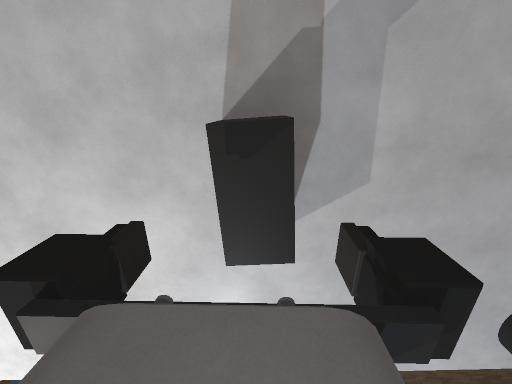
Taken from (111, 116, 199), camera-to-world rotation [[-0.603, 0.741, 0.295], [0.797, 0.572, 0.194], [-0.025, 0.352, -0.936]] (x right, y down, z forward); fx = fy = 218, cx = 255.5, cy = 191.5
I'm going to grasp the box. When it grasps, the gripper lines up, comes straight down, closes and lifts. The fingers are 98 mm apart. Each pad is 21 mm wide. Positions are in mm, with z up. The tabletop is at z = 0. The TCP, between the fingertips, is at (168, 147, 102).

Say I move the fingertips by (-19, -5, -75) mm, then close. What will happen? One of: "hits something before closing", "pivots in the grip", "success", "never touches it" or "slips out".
success

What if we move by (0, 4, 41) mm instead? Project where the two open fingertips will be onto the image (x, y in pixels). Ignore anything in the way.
(102, 312) and (384, 317)

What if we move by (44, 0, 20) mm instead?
(88, 323) and (285, 327)
